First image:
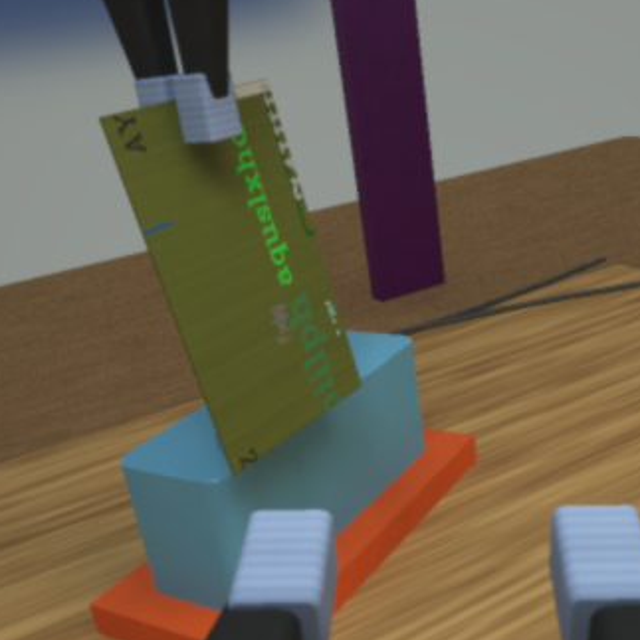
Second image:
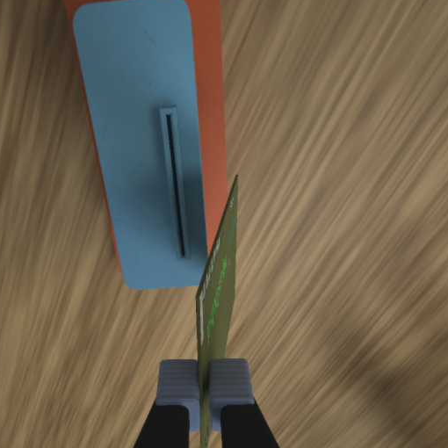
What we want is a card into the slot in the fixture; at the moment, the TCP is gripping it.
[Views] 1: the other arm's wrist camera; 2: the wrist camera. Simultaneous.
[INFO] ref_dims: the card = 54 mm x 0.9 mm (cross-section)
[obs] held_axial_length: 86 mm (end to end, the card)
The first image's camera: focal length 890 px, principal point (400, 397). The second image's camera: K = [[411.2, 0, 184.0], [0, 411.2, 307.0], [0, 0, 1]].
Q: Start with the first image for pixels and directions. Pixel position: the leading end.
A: (302, 427)
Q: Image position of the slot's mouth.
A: (286, 389)
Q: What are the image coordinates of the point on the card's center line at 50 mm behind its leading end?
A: (241, 244)
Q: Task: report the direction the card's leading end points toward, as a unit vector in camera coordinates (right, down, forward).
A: [0.27, 0.91, 0.31]
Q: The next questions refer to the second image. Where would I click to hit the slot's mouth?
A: (176, 192)
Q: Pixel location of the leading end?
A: (235, 241)
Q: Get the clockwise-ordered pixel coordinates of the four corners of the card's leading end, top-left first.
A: (235, 178), (238, 178), (234, 295), (232, 295)
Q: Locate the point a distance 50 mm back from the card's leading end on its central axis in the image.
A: (219, 309)
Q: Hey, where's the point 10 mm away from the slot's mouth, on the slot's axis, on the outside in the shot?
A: (175, 200)
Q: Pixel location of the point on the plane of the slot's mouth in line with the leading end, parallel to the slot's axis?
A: (235, 240)
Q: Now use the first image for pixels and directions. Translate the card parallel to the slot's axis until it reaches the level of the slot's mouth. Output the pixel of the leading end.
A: (303, 430)
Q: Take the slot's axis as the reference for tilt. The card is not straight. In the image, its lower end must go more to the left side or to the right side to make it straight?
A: left
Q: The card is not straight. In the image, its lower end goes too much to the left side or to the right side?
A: right
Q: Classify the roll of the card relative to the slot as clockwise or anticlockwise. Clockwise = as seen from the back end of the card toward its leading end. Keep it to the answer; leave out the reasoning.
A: Clockwise
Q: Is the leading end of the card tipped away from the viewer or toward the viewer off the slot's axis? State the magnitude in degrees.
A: Toward, 6.3°
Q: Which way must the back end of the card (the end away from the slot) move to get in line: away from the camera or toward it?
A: Toward it
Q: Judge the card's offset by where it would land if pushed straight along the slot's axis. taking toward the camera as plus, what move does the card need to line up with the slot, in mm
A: -31 mm
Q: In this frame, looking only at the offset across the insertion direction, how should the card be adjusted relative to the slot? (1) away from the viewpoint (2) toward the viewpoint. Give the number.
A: 1
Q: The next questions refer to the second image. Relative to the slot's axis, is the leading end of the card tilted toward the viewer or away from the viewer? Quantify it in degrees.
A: Toward, 0.4°
